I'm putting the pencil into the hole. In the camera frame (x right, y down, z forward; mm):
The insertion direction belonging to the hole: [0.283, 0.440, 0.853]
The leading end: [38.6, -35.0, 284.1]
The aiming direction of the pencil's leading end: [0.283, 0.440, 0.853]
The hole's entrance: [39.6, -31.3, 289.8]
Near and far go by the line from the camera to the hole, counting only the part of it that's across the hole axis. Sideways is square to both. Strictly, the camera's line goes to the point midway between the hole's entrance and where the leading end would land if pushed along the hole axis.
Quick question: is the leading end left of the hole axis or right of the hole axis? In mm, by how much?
Right, 1.1 mm

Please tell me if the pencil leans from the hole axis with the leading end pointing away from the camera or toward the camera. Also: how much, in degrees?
0°

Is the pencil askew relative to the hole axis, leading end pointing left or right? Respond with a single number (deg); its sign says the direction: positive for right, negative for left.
0
